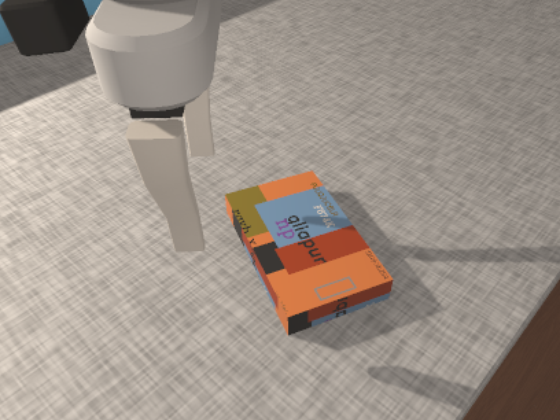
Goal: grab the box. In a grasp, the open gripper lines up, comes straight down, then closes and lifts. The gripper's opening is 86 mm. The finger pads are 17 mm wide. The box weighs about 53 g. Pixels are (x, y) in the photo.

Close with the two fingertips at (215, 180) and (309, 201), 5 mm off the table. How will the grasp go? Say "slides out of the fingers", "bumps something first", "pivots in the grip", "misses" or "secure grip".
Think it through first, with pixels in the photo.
Way in: a finger hits the box at (306, 192).
Answer: bumps something first
